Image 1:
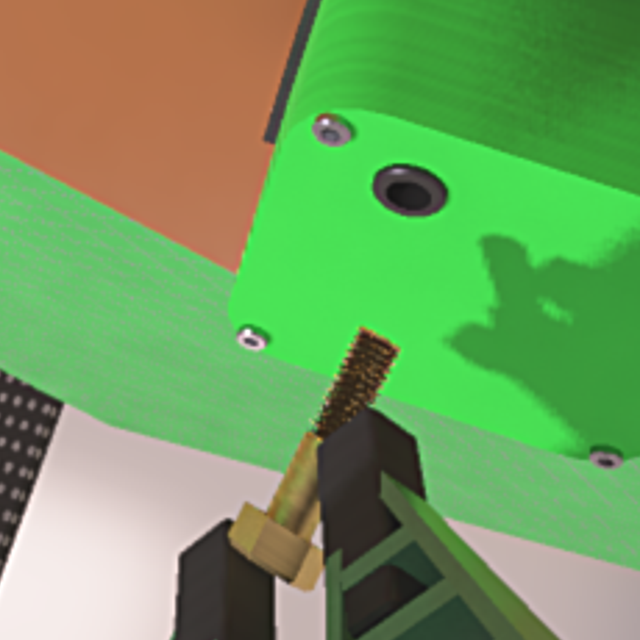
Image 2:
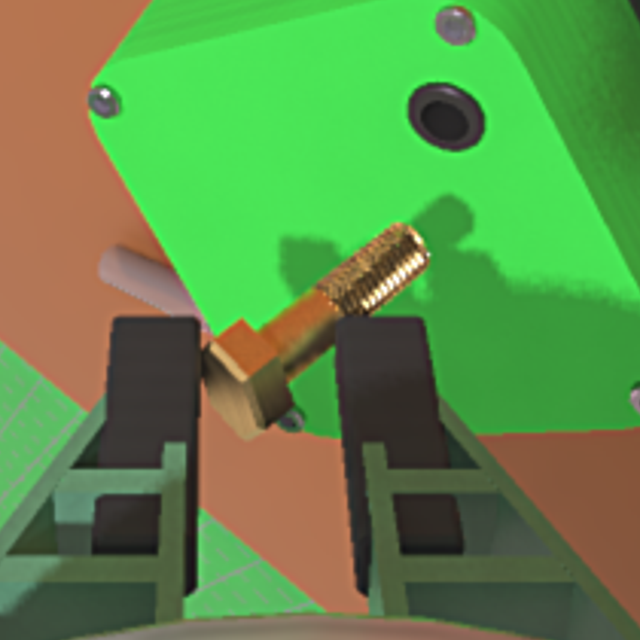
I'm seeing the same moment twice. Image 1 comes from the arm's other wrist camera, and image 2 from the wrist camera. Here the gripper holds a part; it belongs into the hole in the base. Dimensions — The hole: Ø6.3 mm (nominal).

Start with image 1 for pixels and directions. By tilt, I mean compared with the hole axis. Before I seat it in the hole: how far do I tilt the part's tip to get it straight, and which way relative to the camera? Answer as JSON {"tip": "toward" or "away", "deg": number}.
{"tip": "away", "deg": 22}
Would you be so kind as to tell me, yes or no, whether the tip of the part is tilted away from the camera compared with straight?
No
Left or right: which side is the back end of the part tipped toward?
Left
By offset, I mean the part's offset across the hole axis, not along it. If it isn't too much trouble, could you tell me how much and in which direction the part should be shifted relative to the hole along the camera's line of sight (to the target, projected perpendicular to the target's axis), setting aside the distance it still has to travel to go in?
1.7 mm away from the camera
